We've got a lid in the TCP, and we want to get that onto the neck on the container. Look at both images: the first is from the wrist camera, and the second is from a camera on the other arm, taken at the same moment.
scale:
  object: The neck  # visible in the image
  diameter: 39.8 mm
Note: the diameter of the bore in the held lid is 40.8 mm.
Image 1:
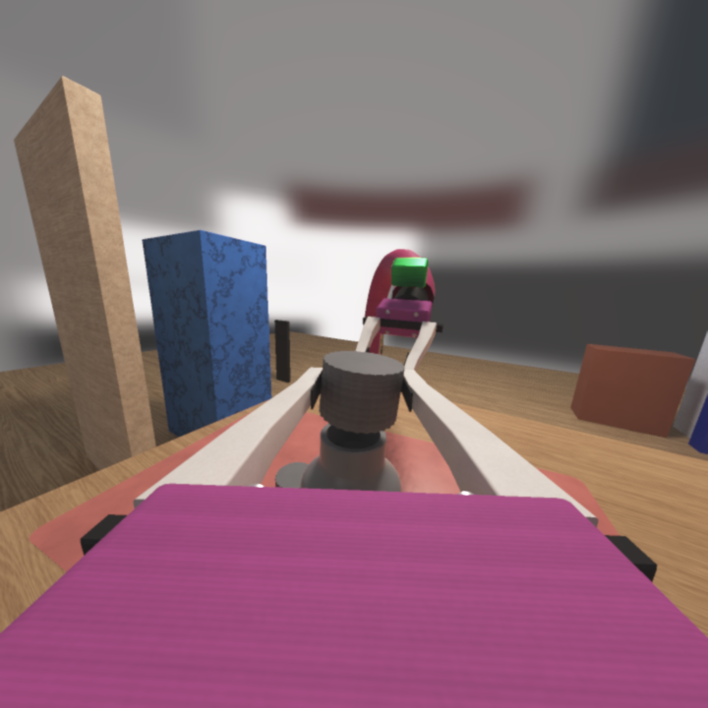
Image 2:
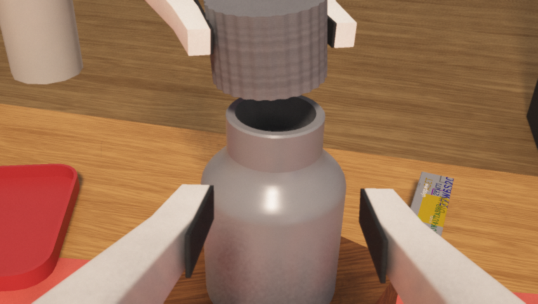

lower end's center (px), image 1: (357, 412)
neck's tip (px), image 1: (353, 432)
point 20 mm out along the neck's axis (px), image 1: (354, 401)
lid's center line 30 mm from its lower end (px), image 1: (363, 362)
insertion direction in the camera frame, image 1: [-0.04, 0.97, 0.23]
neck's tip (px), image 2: (275, 111)
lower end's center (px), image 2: (269, 74)
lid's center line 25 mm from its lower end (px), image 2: (266, 11)
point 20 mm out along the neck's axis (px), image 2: (276, 65)
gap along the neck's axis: 15.1 mm
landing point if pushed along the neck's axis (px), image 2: (269, 109)
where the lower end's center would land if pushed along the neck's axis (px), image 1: (356, 435)
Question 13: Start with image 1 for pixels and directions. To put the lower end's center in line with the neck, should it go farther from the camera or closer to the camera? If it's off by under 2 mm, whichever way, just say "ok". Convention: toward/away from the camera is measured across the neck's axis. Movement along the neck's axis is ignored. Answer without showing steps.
farther
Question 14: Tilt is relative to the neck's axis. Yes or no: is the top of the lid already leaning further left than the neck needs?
no
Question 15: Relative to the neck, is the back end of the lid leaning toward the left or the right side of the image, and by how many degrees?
Toward the right side, 4 degrees
